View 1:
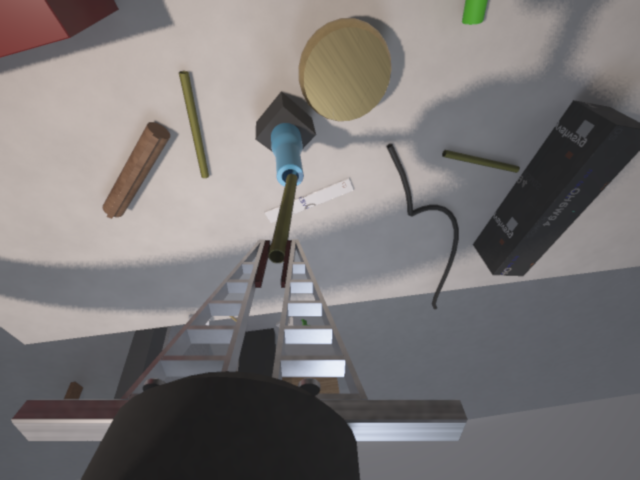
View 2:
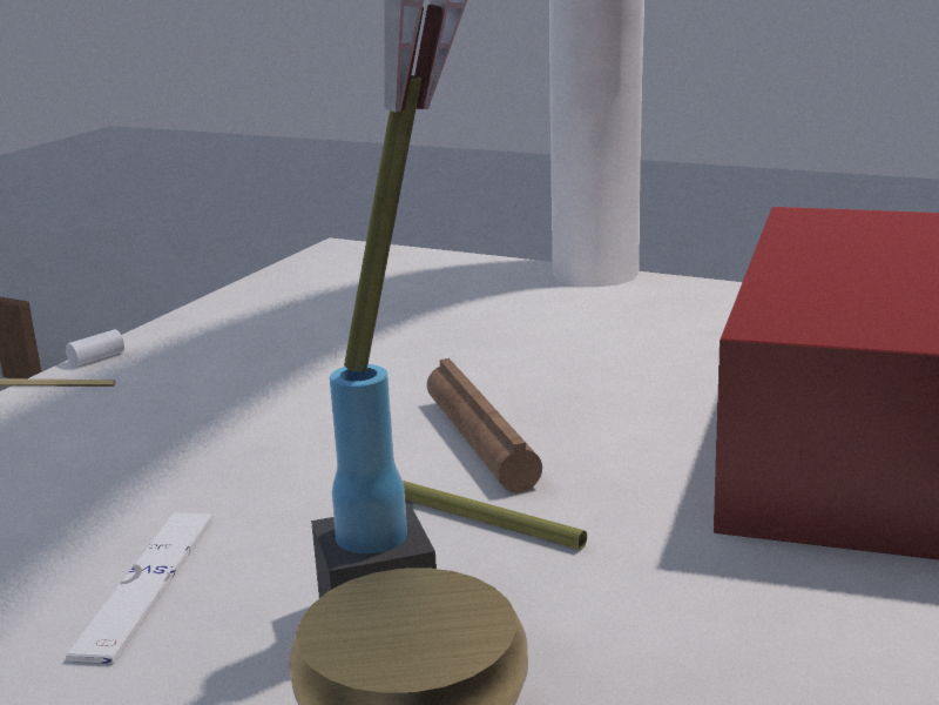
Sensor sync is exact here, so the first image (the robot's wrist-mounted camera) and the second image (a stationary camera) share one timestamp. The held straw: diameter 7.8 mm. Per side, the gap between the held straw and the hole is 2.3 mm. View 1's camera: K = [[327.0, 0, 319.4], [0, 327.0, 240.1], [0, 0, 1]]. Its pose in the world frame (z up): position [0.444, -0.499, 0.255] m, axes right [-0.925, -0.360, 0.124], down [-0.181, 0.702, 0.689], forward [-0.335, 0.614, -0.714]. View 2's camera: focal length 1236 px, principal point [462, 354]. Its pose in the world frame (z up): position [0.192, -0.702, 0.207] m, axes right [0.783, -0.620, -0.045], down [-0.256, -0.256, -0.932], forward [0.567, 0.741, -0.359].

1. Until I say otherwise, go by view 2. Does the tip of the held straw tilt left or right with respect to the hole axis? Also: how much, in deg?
Left, 13.9°
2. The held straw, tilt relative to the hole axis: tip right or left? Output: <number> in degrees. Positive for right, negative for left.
-13.9
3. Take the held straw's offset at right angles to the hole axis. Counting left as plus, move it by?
-0.7 mm
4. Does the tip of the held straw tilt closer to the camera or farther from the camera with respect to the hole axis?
Farther
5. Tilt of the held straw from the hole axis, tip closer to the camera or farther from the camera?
Farther
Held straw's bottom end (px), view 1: [292, 179]
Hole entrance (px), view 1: [290, 176]
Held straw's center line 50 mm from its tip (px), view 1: [285, 211]
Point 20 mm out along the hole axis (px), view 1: [292, 193]
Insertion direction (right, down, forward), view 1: [-0.12, -0.69, 0.71]
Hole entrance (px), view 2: [358, 374]
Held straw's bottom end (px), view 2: [355, 366]
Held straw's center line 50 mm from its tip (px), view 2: [382, 220]
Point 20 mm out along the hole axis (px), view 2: [353, 316]
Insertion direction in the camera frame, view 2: [0.05, 0.93, 0.36]
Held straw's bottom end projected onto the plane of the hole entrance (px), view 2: [356, 375]
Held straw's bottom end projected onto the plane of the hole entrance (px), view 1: [291, 176]
